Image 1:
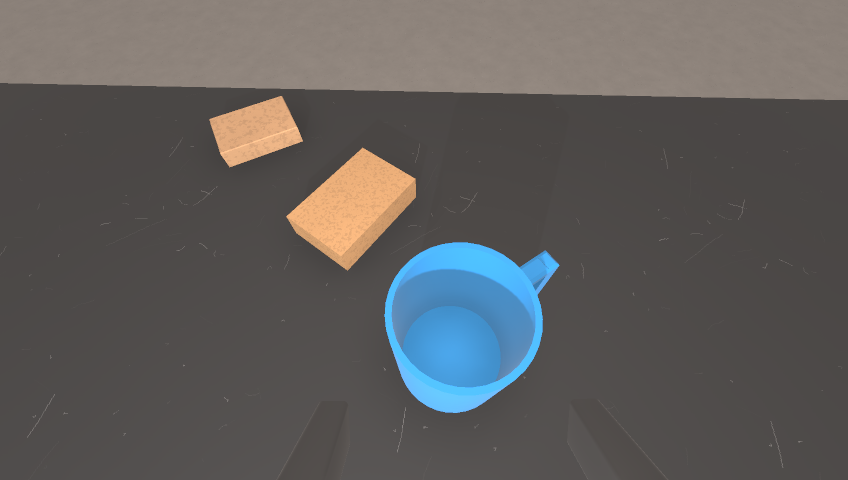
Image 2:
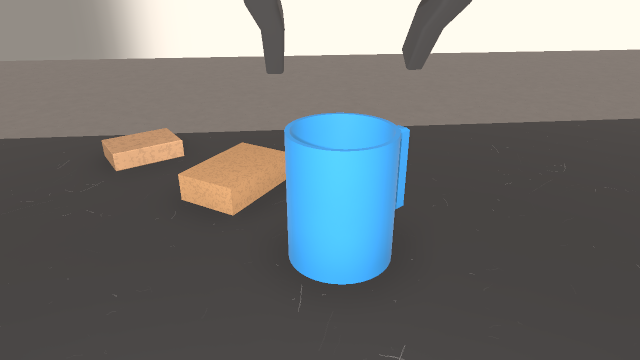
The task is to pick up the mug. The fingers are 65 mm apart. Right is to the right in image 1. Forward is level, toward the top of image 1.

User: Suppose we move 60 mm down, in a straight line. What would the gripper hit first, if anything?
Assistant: Nothing

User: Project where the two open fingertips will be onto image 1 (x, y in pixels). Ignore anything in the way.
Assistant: (374, 431) and (521, 429)

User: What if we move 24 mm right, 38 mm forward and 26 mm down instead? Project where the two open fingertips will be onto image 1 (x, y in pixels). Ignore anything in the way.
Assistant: (428, 323) and (586, 321)

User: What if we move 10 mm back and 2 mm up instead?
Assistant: (344, 463) and (577, 461)

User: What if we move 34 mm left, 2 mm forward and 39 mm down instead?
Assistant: (282, 424) and (447, 423)

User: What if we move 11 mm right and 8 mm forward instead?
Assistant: (388, 396) and (600, 394)
